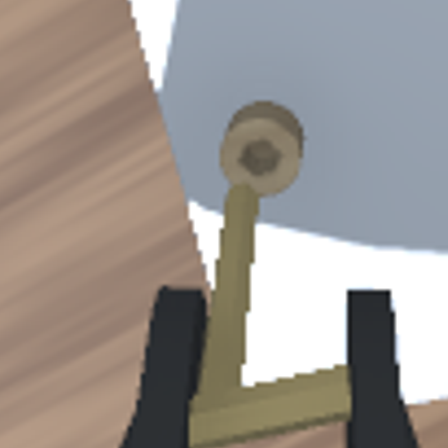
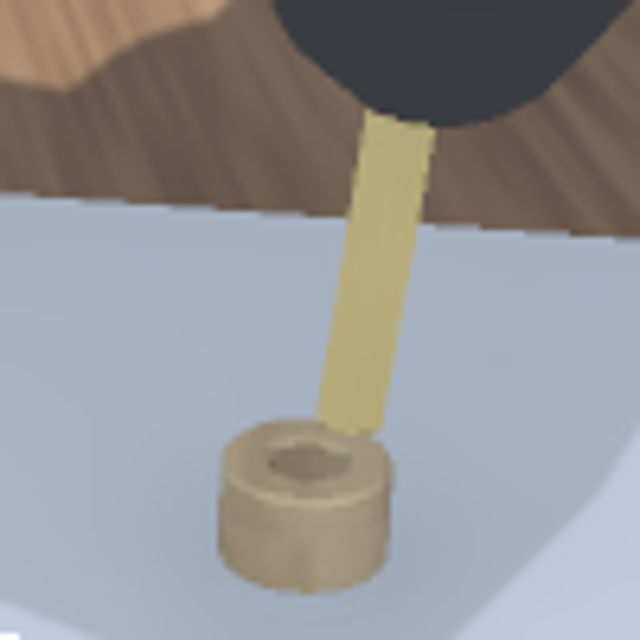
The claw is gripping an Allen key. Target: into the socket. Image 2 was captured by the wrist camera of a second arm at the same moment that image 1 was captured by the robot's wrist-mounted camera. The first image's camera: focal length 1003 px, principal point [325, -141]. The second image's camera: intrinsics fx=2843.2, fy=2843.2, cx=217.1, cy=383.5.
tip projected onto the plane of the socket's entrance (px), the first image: [246, 181]
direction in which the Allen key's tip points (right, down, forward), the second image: [-0.13, 0.88, 0.45]
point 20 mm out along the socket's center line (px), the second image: [322, 158]
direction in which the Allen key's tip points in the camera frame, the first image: [-0.01, -0.23, 0.97]
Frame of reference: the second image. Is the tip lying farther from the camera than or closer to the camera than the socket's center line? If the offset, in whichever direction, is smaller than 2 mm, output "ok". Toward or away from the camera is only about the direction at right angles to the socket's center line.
closer
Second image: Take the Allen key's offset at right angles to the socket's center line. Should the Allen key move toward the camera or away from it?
away
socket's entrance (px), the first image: [259, 159]
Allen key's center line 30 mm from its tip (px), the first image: [221, 370]
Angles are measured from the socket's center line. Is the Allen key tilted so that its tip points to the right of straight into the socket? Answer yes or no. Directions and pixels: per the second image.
no
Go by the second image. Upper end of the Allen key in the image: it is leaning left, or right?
right
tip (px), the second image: [348, 421]
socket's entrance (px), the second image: [307, 457]
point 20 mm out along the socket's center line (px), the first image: [240, 240]
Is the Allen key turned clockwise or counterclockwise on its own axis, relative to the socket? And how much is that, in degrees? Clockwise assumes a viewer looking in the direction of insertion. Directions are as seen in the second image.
Unclear from this view: probably between 19° clockwise and 11° counterclockwise. I'd look again from closer, or from another side.
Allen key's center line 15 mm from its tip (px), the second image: [388, 191]
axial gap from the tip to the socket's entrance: 4.2 mm
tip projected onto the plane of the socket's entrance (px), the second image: [345, 481]
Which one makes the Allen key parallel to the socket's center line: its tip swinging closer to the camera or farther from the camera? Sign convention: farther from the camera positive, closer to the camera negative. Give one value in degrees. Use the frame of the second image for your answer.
2
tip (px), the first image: [242, 196]
